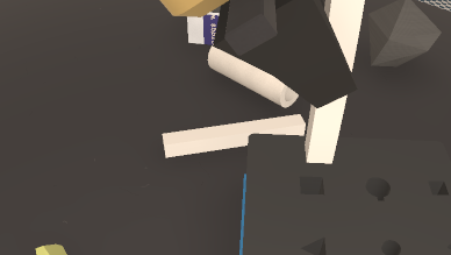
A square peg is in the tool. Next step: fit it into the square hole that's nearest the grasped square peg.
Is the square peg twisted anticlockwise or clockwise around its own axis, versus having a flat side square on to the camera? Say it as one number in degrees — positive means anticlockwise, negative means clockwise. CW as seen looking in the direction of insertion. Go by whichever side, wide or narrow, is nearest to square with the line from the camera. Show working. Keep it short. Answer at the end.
Across its bottom, its midline runs from (305, 153) to (330, 154)
Square to the camera, that would run from (305, 151) to (330, 156)
So it's rolled about 13° anticlockwise
So: 13
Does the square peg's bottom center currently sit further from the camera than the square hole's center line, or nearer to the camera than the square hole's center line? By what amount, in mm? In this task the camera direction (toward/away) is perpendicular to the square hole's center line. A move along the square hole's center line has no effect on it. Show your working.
Bottom at (318, 154), square hole at (311, 185)
Gap along the axis ≈ 24.0 mm
Pushed straight in, it lands at (310, 192)
Its miss has a component of 7.4 px nearer to the camera
Scale that way ≈ 1.64 px/mm
Offset = 7.4 / 1.64 = 4.5 mm
So: 4.5 mm nearer
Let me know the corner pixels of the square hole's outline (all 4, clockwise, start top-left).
(299, 176), (322, 177), (324, 194), (300, 194)
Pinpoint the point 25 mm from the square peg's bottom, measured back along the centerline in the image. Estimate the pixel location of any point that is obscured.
(327, 105)
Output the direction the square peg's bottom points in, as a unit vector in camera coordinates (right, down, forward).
[0.00, 0.76, 0.65]
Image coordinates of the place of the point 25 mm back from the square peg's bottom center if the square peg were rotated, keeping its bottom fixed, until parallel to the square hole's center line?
(327, 105)
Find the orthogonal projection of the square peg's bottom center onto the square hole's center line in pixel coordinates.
(319, 146)
